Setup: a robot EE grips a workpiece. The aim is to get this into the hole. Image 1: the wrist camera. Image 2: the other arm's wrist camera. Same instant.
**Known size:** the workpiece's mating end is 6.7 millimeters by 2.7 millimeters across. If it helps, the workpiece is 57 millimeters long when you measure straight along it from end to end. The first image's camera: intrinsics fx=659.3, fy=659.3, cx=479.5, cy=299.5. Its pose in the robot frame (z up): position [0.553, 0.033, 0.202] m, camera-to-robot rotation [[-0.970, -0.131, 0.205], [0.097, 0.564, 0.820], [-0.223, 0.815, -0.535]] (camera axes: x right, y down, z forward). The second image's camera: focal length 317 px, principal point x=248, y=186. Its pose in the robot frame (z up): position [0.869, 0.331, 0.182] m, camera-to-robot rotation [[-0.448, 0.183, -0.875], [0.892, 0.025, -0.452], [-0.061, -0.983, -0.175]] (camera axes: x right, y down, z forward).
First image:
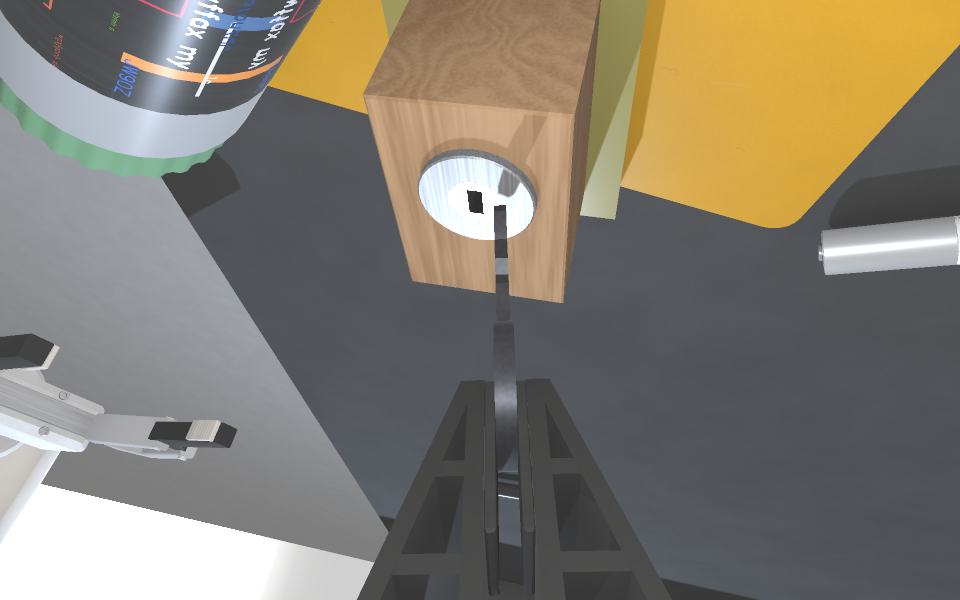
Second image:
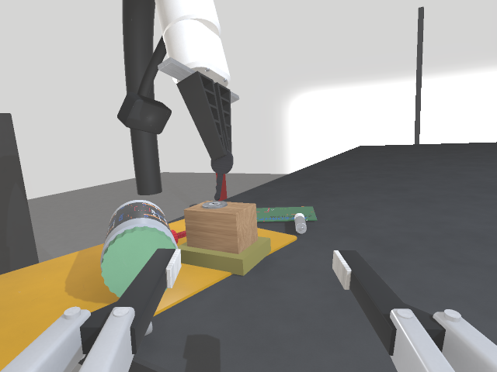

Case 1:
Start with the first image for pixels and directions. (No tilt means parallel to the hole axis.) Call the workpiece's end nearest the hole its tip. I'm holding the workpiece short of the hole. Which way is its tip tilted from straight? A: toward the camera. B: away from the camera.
A
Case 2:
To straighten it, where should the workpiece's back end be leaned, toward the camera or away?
It should be leaned toward the camera.
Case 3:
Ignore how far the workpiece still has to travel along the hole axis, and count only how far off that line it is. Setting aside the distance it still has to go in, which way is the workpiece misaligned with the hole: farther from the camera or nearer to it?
Nearer
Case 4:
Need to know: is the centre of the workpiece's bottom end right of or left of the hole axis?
Right
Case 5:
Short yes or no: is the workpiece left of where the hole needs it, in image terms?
No
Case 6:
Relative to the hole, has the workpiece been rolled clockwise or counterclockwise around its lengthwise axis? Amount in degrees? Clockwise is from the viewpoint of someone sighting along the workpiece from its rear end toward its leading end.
Clockwise, 2°
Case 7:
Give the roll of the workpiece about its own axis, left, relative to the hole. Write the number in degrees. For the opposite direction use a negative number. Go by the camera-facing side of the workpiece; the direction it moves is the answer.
-2
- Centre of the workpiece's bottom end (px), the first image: x=499, y=207
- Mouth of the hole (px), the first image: x=475, y=202
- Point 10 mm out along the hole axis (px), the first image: x=465, y=235
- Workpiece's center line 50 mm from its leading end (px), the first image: x=506, y=428
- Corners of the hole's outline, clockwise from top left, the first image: x=466, y=189, x=481, y=191, x=483, y=213, x=469, y=212
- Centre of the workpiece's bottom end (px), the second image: x=216, y=200
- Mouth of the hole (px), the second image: x=214, y=203
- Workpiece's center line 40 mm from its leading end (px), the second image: x=221, y=164
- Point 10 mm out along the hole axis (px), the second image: x=213, y=194
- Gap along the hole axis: 0.20 cm
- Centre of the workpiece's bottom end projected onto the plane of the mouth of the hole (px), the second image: x=216, y=202
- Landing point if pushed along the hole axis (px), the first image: x=501, y=201
